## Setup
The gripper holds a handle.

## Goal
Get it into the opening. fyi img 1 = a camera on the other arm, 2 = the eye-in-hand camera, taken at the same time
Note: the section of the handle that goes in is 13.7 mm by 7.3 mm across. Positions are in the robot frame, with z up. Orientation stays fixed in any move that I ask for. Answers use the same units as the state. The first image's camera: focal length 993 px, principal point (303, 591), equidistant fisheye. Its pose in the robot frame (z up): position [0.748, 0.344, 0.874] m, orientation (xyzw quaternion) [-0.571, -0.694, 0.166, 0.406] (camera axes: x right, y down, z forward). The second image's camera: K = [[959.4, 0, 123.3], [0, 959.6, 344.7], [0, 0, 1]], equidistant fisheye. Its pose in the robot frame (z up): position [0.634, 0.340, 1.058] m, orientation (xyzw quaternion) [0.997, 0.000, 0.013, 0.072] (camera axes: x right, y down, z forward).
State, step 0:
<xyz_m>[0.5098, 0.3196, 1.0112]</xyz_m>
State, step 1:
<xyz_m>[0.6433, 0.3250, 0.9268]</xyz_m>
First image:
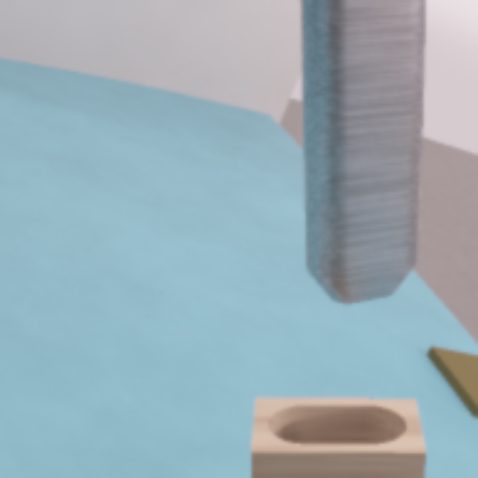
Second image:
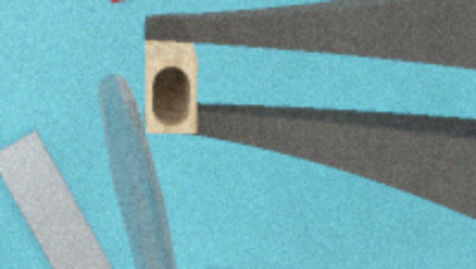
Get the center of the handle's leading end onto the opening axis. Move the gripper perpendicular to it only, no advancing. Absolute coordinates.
[0.6565, 0.3221, 0.9262]
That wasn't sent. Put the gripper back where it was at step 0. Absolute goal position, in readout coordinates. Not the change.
[0.5098, 0.3196, 1.0112]
